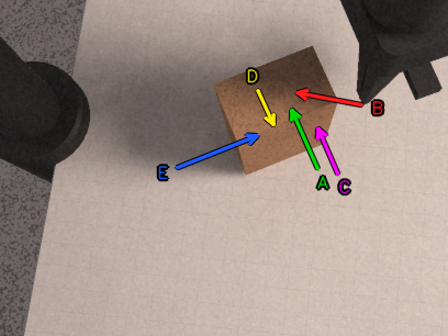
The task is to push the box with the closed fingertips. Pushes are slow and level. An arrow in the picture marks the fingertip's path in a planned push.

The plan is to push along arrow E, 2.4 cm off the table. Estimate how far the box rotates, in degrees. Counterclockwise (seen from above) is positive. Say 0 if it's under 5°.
0
